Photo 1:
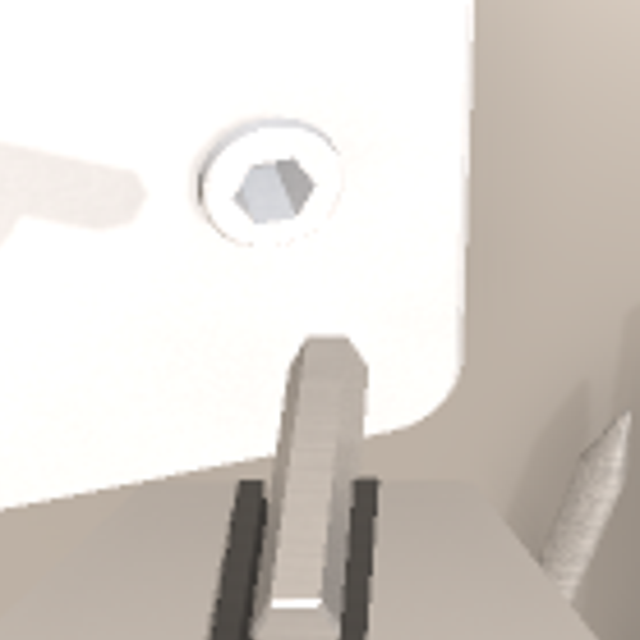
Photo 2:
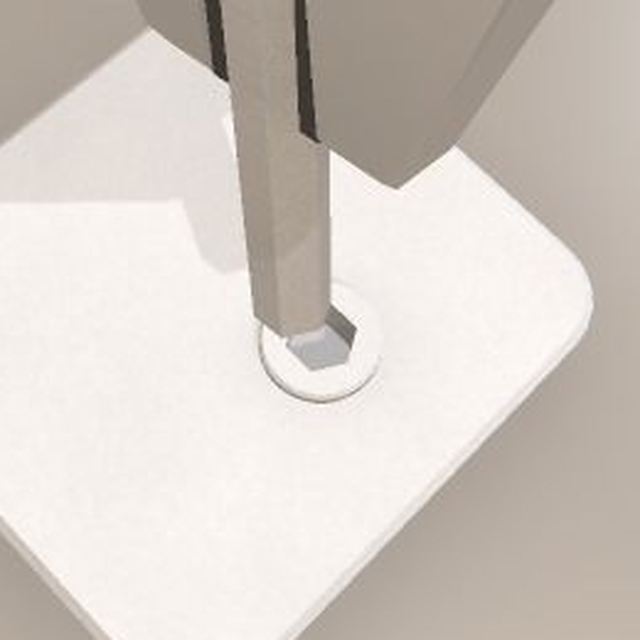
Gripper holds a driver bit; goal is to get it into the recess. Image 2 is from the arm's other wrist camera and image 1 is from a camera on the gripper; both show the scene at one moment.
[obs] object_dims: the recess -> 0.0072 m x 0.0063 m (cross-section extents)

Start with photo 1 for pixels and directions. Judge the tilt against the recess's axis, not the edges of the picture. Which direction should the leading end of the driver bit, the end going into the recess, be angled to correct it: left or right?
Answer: left

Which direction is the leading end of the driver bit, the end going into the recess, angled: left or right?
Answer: right

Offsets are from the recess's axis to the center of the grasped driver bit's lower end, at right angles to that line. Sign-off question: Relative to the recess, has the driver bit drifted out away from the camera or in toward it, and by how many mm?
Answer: Out away from the camera, 3.9 mm

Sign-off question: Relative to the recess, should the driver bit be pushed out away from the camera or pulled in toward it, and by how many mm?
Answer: In toward the camera, 3.9 mm

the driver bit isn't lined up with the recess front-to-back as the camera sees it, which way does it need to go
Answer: forward, toward the camera

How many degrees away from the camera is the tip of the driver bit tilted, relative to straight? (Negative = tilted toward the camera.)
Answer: 17.5°

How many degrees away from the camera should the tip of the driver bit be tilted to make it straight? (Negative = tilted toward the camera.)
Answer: -17.5°

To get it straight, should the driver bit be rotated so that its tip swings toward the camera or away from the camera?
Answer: Toward the camera
